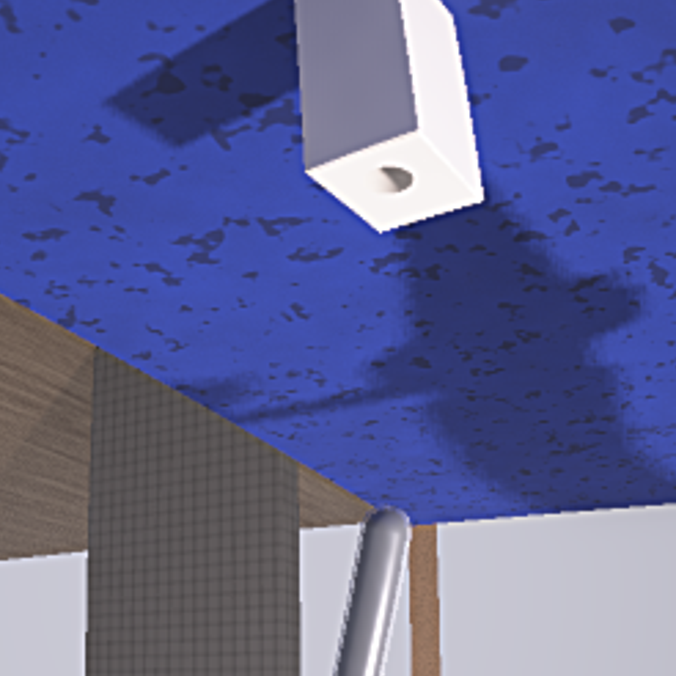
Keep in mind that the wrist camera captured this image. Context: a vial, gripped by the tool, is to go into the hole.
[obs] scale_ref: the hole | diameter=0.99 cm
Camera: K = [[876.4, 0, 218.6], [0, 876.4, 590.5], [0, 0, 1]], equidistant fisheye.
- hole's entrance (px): (388, 180)
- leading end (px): (390, 505)
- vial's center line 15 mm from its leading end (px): (374, 591)
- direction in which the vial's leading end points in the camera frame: [0.15, -0.96, -0.22]
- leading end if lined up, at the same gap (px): (410, 505)
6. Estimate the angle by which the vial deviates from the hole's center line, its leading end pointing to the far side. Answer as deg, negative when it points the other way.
-18
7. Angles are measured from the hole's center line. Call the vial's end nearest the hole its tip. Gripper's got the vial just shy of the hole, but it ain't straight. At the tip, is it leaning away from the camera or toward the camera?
Toward
